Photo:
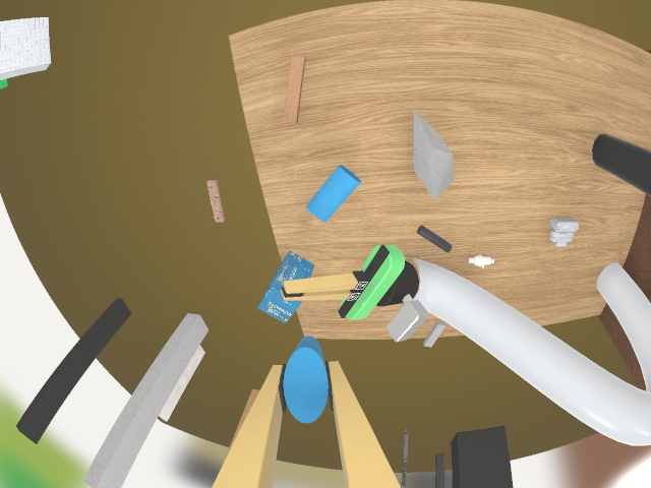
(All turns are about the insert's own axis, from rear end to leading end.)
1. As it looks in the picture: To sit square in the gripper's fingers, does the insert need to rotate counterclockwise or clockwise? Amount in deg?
4 deg counterclockwise
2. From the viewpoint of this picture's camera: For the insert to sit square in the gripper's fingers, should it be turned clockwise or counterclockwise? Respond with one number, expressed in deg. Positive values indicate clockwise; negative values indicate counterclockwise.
-4
